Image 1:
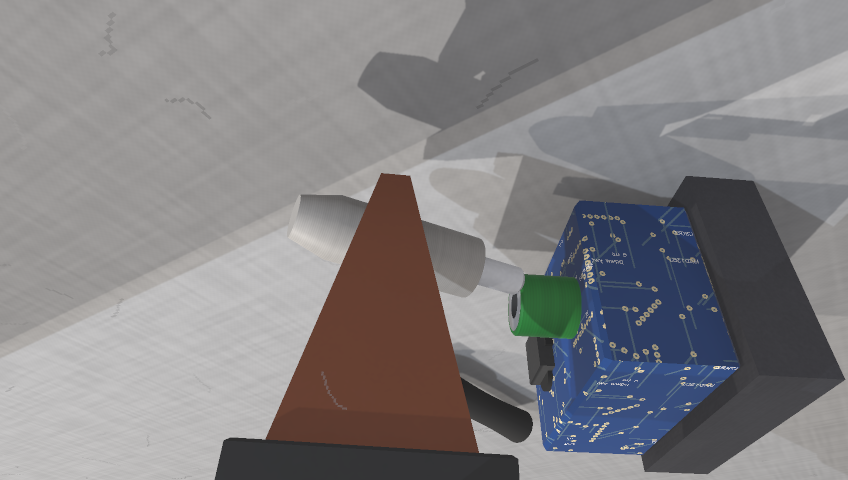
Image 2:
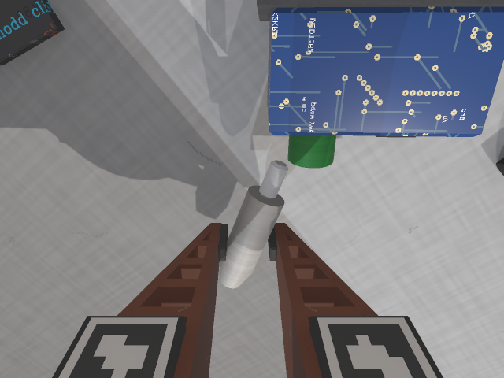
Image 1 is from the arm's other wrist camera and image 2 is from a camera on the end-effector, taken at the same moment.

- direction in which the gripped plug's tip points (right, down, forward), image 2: [0.34, -0.85, -0.39]
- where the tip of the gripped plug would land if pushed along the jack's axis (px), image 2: (280, 160)
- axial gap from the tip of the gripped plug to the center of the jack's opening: 1 mm
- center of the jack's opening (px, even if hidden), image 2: (310, 160)
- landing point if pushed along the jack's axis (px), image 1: (523, 282)
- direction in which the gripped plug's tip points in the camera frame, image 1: [0.90, 0.27, 0.33]
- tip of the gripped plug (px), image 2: (280, 163)
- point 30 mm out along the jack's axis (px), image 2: (302, 249)
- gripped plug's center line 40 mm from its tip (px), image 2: (234, 268)
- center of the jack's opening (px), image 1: (514, 304)
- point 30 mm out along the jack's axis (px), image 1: (368, 295)
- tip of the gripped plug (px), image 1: (519, 282)

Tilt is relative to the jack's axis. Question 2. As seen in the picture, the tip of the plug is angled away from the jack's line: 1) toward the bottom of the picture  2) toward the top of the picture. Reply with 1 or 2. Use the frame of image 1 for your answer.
1
